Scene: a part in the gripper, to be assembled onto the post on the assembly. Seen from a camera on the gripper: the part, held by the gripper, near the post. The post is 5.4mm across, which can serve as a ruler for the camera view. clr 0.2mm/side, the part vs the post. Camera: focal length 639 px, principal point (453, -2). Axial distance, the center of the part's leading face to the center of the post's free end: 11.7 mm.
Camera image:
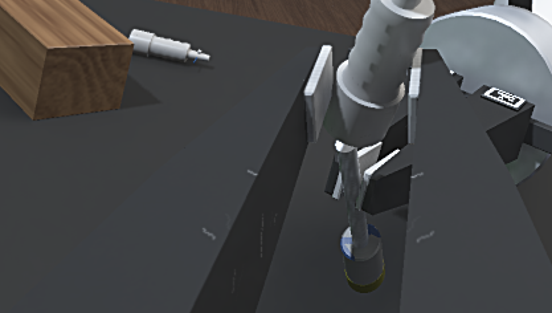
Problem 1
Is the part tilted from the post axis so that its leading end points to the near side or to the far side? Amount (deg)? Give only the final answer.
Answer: near side, 5°

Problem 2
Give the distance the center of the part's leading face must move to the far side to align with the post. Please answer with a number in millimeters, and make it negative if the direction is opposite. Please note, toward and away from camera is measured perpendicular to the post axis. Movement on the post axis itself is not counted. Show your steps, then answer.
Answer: Leading end at (354, 121), post at (346, 143)
Gap along the axis ≈ 11.7 mm
Pushed straight on, it lands at (357, 147)
Its miss has a component of 6.0 px to the near side
Scale that way ≈ 3.17 px/mm
Offset = 6.0 / 3.17 = 1.9 mm
=> 1.9

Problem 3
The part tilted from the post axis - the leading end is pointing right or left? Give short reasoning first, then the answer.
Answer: Leading end at (354, 121)
30 mm back along its center line: (391, 33)
If it were straight, that would be at (343, 41)
The difference has a component of 49.3 px right
At about 4.46 px/mm, that's 49.3 / 4.46 = 11.1 mm
Its rear end leans asin(11.1 / 30) = 22° that way, so its leading end points left
=> left

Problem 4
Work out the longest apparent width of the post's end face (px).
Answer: 21 px

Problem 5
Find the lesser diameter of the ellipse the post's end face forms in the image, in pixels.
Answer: 17 px

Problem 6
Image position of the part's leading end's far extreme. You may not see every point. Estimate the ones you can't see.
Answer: (349, 97)

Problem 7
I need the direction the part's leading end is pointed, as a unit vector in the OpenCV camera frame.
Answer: [-0.37, 0.78, 0.51]

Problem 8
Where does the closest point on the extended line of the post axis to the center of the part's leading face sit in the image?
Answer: (342, 117)
